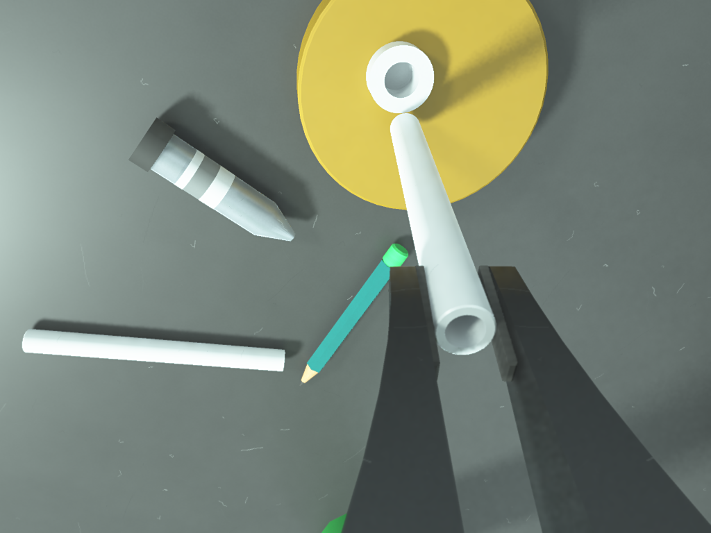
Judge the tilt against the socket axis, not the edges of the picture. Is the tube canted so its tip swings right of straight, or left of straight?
Right

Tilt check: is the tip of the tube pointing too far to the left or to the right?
right

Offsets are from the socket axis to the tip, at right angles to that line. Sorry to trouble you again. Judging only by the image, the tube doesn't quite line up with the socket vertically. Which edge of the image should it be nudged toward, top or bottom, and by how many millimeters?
Top, 17 mm

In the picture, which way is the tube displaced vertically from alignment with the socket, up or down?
Down

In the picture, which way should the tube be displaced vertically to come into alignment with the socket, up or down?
Up

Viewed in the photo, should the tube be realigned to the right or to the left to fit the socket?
Left

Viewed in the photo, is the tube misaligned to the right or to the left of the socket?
Right

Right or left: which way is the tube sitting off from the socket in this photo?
right
